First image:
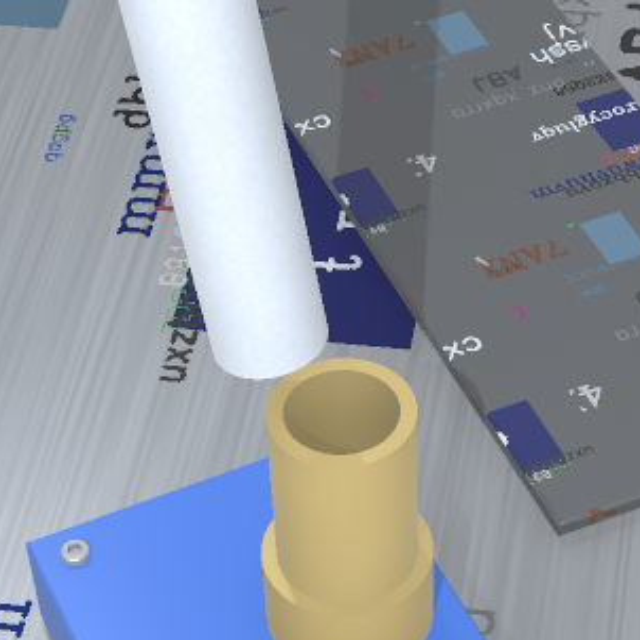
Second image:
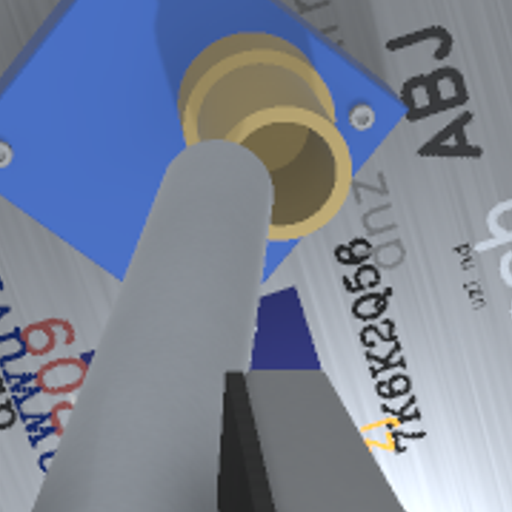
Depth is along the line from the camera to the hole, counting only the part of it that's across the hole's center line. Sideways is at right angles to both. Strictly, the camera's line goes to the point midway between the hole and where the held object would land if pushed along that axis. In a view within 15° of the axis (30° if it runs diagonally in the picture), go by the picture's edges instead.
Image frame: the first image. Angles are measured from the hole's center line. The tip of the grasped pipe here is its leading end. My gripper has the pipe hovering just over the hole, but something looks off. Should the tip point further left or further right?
Further left.

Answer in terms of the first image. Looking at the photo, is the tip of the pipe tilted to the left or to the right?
To the right.

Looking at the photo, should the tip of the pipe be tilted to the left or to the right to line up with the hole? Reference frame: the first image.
To the left.

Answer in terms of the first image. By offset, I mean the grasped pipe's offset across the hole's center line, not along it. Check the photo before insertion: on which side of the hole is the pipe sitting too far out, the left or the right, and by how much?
The left, 8.0 mm

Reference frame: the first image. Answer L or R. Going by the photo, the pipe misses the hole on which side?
L

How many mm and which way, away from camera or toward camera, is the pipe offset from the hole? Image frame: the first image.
4.7 mm away from the camera.

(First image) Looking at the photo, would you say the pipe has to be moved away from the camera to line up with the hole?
No

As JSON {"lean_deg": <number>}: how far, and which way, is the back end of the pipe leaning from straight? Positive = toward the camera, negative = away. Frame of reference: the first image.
{"lean_deg": -5.5}

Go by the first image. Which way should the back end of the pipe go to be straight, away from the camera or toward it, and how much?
Toward the camera, 5.5 degrees.

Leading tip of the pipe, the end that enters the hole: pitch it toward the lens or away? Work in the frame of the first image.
Away
